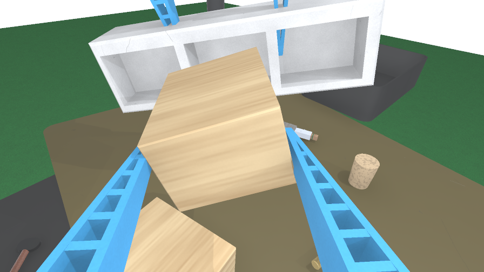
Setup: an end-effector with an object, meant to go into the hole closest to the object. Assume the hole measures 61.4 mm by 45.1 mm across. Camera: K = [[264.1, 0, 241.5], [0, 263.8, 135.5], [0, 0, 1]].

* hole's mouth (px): [229, 67]
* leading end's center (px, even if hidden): [222, 89]
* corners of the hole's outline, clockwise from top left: [183, 44], [265, 31], [271, 89], [198, 97]
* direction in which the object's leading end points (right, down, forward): [-0.07, -0.57, 0.82]
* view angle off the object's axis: 25 deg
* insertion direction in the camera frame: [0.07, -0.60, 0.80]
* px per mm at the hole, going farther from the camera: 1.2
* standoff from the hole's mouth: 33.1 mm
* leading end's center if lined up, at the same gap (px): [224, 86]
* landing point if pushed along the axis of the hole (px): [227, 70]
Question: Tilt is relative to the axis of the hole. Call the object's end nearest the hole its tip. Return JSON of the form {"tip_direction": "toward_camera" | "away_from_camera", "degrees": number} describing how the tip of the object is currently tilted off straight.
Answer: {"tip_direction": "away_from_camera", "degrees": 5}
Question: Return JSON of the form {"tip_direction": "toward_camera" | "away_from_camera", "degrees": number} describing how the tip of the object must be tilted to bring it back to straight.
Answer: {"tip_direction": "toward_camera", "degrees": 5}
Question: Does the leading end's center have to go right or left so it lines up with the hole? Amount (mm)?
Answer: right, 0.8 mm
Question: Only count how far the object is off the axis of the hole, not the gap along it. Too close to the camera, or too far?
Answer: Too far.
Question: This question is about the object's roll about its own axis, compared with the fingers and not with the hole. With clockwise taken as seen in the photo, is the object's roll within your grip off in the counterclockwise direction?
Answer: Yes
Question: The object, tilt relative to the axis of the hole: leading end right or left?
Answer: left
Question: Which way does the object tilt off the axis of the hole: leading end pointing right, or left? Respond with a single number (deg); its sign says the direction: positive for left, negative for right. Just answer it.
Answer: 7
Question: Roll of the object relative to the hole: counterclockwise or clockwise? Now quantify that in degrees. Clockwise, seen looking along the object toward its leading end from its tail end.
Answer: counterclockwise, 6 deg
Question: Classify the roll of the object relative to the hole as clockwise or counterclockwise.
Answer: counterclockwise
